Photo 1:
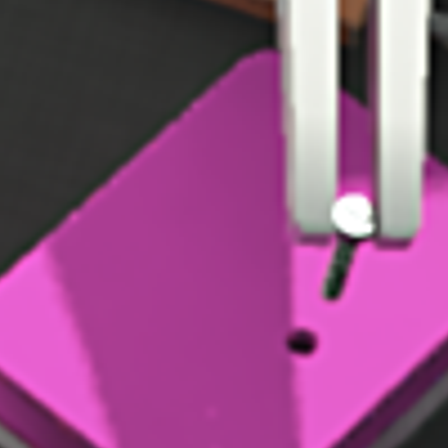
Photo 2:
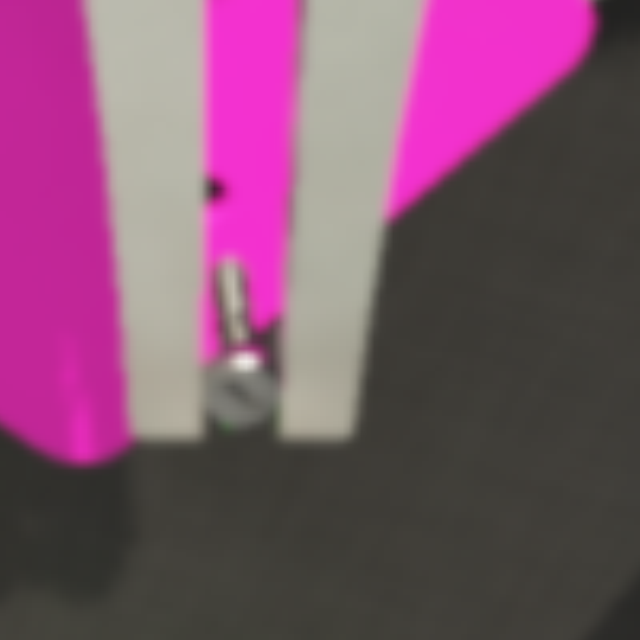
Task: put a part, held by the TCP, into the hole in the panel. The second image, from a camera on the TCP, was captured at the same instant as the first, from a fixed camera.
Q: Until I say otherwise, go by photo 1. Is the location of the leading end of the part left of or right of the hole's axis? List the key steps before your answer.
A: Tip at [330, 294], hole at [303, 342]
Gap along the axis ≈ 11.5 mm
Pushed straight in, it lands at [319, 342]
Its miss has a component of 16.2 px right
Scale that way ≈ 7.91 px/mm
Offset = 16.2 / 7.91 = 2.0 mm
Answer: Right
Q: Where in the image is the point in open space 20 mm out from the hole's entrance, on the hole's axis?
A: [322, 258]
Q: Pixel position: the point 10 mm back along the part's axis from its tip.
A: [345, 247]
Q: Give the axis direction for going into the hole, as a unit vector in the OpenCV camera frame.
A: [0.03, 0.53, 0.85]
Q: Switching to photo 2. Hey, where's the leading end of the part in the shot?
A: [228, 273]
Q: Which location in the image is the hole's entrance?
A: [203, 197]
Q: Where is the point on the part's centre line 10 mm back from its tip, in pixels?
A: [236, 342]
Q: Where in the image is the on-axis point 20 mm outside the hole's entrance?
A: [198, 338]
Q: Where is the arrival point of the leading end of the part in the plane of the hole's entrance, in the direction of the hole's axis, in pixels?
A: [230, 196]
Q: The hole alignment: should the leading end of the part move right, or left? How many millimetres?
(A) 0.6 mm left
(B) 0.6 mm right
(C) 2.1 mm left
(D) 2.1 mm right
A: C
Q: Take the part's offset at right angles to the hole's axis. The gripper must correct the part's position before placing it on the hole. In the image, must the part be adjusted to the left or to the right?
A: To the left
